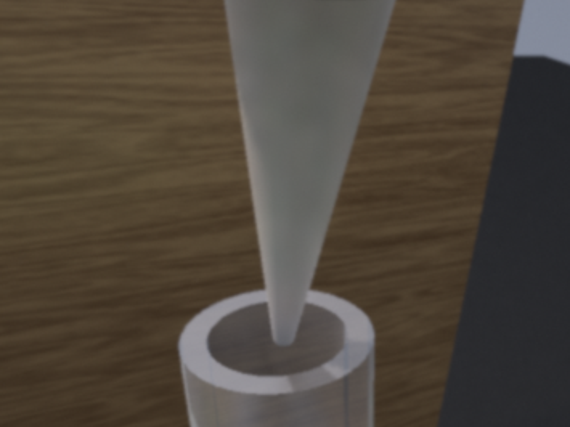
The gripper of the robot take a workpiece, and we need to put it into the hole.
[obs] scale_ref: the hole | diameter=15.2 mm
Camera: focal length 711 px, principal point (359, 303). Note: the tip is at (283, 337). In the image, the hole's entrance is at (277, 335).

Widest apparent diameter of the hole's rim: 141 px
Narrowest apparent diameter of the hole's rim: 75 px
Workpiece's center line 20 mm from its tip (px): (293, 208)
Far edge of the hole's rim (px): (275, 300)
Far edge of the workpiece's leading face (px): (283, 328)
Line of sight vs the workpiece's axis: 32°
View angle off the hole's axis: 58°
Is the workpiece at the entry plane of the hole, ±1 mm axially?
Yes
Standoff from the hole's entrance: 0.09 cm
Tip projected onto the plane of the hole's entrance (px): (284, 344)
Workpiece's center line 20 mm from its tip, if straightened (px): (272, 152)
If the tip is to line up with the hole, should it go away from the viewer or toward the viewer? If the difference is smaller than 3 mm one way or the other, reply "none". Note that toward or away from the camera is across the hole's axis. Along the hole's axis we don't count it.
none
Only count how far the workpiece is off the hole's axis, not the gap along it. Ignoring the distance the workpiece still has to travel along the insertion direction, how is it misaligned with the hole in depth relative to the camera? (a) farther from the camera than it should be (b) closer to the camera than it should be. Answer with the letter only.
b
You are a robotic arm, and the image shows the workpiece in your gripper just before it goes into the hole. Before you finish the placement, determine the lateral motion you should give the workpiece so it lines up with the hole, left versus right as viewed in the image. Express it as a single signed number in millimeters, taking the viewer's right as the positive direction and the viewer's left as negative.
-0.6 mm
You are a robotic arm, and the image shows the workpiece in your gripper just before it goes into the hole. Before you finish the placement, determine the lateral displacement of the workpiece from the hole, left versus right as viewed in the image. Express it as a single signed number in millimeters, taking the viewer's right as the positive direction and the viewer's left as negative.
+0.6 mm
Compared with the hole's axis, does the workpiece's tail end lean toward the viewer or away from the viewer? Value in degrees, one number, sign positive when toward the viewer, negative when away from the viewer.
26
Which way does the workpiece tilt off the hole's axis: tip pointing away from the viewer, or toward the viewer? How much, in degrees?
26° away
